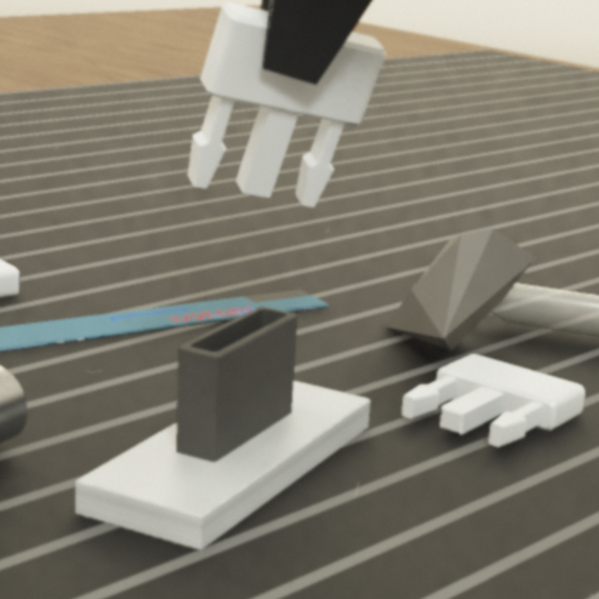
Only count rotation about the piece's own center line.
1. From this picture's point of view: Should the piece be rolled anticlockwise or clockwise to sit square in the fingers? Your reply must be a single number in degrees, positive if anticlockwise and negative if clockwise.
-13
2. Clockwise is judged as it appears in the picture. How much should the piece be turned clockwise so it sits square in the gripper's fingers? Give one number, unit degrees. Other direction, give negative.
+13
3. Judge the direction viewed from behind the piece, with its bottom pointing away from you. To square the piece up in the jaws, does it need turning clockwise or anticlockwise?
clockwise
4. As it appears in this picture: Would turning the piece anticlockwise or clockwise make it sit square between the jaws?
clockwise
